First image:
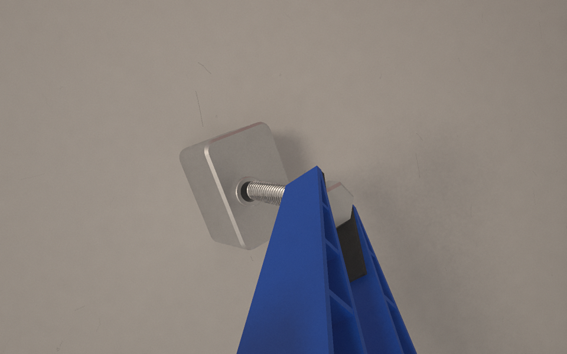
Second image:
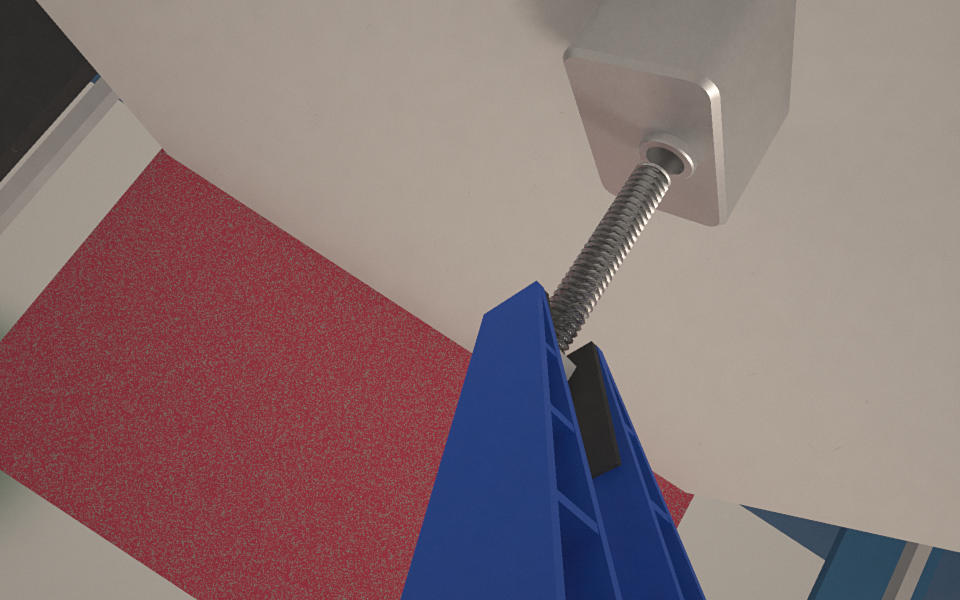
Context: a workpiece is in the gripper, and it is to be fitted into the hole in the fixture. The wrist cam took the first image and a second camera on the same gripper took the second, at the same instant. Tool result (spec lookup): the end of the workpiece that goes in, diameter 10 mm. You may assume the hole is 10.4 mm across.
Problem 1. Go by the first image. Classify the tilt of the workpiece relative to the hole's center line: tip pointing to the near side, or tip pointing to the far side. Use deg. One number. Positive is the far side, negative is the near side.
-1
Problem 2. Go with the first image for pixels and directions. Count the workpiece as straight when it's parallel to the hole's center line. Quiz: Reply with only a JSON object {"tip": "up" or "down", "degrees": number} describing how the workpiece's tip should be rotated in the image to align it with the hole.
{"tip": "down", "degrees": 6}
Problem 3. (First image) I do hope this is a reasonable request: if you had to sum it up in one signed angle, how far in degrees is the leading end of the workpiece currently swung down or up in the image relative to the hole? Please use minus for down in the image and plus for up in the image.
+6°
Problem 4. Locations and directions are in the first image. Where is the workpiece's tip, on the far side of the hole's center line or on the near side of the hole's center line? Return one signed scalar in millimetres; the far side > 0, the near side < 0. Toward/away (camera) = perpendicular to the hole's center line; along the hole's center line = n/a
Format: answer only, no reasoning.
1
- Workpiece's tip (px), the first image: [255, 190]
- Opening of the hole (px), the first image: [249, 191]
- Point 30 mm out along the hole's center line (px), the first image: [281, 191]
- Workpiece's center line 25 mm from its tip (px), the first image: [282, 195]
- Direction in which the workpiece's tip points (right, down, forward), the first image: [-0.54, -0.07, 0.84]
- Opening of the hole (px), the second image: [664, 160]
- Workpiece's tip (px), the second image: [653, 175]
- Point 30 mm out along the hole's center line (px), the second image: [605, 257]
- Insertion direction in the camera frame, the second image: [0.53, -0.82, 0.22]
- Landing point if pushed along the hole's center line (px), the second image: [662, 161]
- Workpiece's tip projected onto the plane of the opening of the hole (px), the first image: [250, 190]
